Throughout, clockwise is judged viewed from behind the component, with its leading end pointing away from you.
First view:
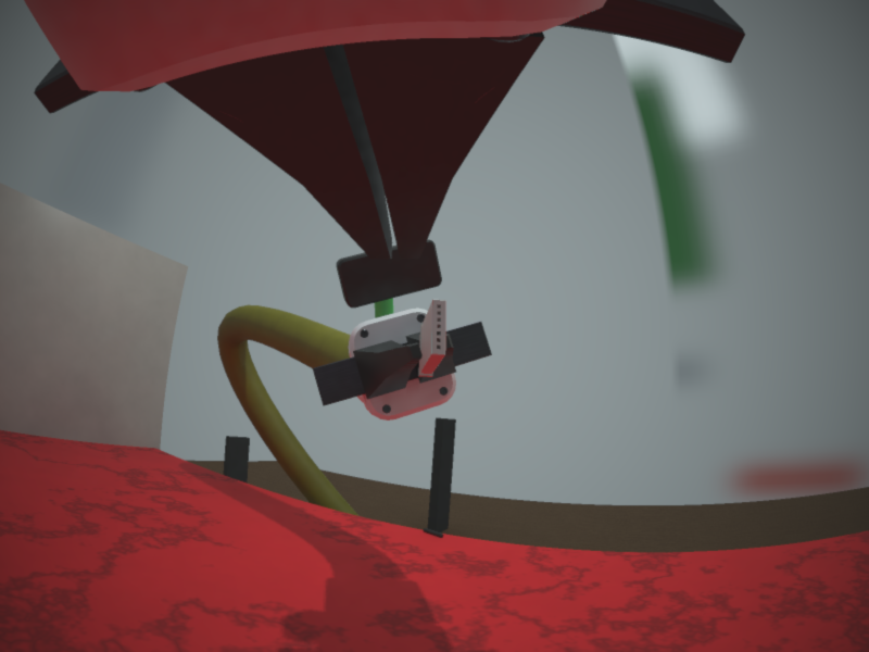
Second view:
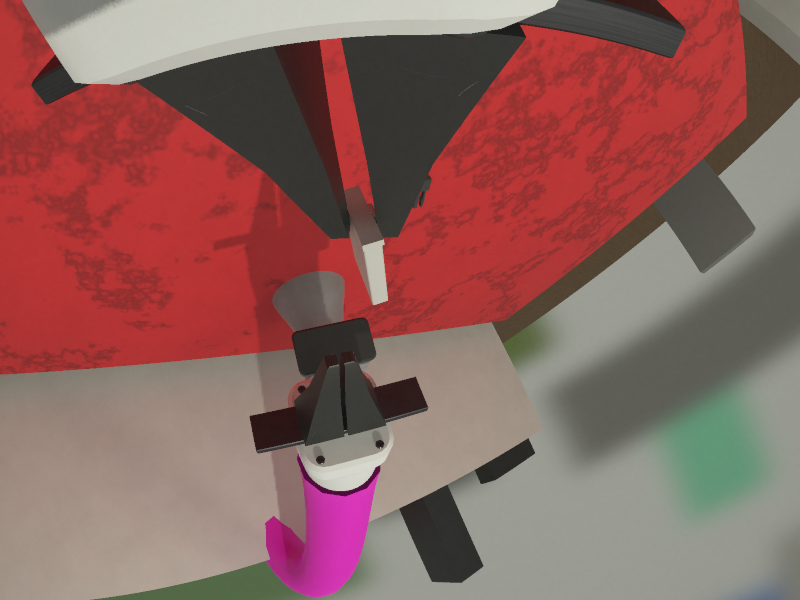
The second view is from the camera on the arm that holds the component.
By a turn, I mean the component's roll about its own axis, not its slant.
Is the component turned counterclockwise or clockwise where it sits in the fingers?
counterclockwise
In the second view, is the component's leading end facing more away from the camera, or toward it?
away
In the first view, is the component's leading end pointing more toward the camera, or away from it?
toward
